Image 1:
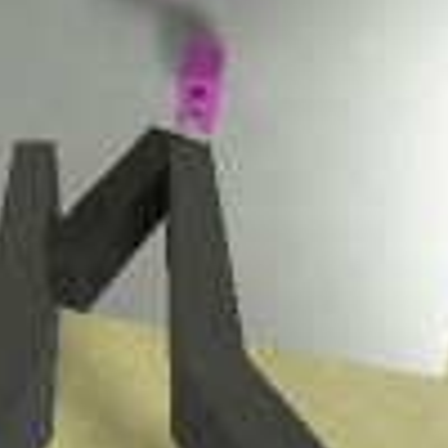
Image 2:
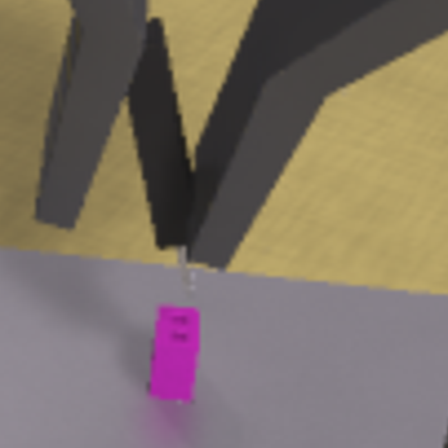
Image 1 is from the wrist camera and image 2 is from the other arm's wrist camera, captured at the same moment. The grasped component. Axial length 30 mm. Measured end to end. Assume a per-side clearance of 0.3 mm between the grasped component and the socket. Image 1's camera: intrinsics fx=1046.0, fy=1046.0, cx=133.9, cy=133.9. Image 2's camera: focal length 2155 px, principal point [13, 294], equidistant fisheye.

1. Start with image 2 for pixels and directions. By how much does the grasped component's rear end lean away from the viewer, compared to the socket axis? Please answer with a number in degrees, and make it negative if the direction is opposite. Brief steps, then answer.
If it were straight, the grasped component would be seen about 59° from end-on
It's seen about 63° from end-on
Its rear end leans 63 - 59 = 4° away from the viewer, so its tip points toward the viewer
So: 4
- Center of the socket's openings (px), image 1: [195, 105]
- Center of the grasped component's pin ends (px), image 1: [195, 130]
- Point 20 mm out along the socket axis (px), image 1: [166, 214]
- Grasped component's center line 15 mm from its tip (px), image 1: [135, 197]
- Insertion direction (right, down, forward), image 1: [0.20, -0.60, 0.78]
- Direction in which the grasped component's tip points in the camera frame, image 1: [0.46, -0.47, 0.75]
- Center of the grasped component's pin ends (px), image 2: [190, 288]
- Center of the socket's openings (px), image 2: [178, 326]
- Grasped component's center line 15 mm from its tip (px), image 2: [165, 163]
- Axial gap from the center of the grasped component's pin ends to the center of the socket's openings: 5.0 mm
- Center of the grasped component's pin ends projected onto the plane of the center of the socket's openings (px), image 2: [185, 327]
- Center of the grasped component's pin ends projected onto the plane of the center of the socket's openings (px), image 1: [201, 106]

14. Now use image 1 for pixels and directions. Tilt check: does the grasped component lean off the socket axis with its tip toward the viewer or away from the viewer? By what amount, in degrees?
2° away
